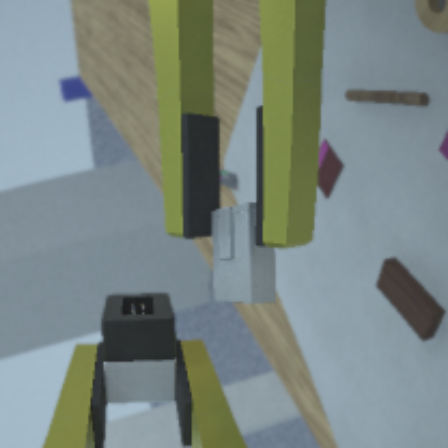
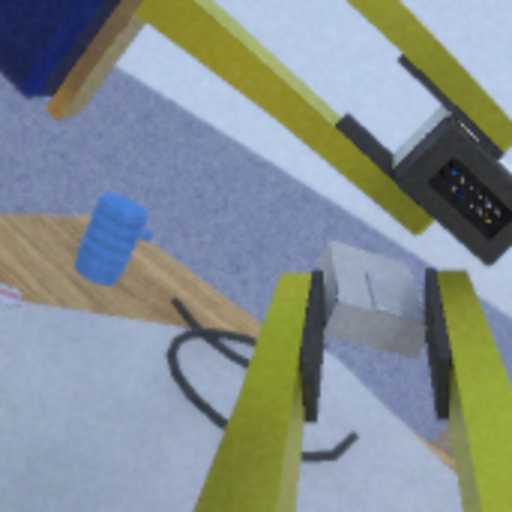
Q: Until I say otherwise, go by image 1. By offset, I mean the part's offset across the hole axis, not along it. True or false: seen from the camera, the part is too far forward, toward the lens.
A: True

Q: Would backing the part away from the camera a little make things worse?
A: No

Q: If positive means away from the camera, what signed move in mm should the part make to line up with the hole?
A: +5.2 mm

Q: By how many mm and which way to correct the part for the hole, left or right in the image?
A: 30.2 mm left

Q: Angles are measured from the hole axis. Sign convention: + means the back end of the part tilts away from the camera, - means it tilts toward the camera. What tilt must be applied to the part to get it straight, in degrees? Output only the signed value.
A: -11
